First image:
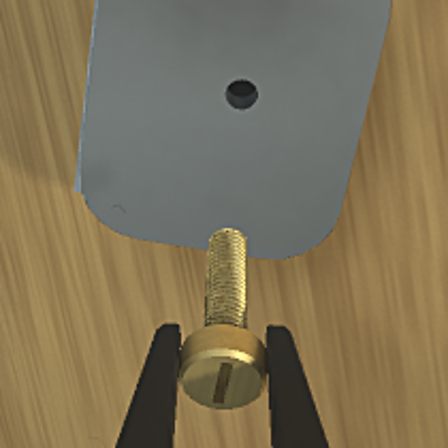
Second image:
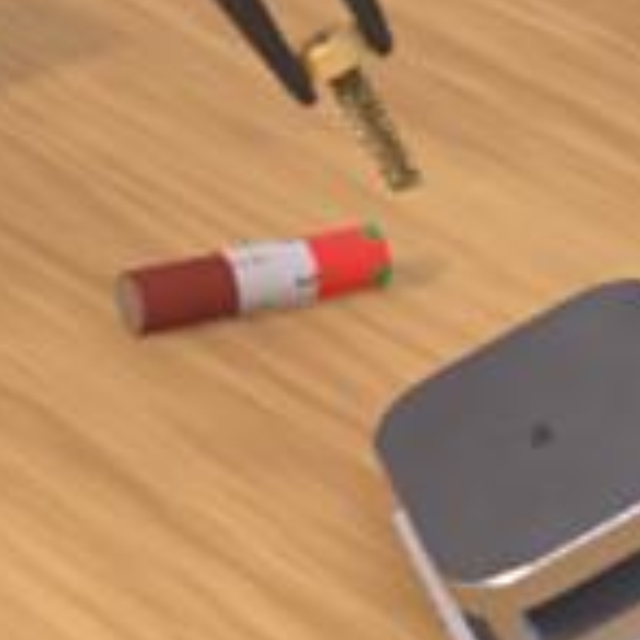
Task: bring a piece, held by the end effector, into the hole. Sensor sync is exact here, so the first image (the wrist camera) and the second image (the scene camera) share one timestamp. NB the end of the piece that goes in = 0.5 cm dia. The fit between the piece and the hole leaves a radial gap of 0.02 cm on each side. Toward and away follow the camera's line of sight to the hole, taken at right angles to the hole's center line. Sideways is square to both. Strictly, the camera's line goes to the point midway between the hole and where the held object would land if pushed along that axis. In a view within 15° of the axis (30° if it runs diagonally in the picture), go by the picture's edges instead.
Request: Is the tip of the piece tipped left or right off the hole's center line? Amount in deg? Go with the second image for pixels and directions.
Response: right, 1 deg
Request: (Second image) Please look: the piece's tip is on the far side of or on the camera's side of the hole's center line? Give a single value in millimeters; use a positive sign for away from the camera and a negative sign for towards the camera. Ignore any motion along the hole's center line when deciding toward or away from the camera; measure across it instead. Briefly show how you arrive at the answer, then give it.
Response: The second image: tip at (409, 187), hole at (540, 435)
The first image: tip at (228, 242), hole at (241, 94)
Let g be the gap along the axis, d the offset away from the second image's camera, and s the offset to the right in the second image
s ≈ 0.7 mm
In the second image it looks 36.3 mm out along the axis: 0.87 g + 0.48 d = 36.3
In the first image it looks 18.9 mm out along the axis: 0.38 g + 0.91 d - 0.16 s = 18.9
Solving: g = 39.2 mm, d = 4.5 mm
Final answer: 4.5
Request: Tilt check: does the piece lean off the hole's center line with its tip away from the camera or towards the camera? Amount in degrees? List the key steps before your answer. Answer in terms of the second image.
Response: Tip at (409, 187)
20 mm back along its center line: (332, 54)
If it were straight, that would be at (338, 60)
The difference has a component of 10.0 px away from the camera
At about 3.15 px/mm, that's 10.0 / 3.15 = 3.2 mm
Its back end leans asin(3.2 / 20) = 9° that way, so its tip points towards the camera
Final answer: towards, 9 deg
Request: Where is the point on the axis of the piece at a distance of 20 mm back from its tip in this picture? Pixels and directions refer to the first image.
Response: (223, 365)
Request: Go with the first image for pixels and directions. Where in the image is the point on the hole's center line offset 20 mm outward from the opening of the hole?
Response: (240, 147)
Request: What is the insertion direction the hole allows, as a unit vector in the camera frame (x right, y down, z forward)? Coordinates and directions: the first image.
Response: [0.03, -0.40, 0.92]
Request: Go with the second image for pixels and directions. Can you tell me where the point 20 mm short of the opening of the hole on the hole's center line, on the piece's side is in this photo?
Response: (476, 319)
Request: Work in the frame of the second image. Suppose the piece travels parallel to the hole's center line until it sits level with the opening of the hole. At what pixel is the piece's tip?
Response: (537, 419)
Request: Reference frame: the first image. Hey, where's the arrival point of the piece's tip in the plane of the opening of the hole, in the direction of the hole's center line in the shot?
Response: (232, 118)
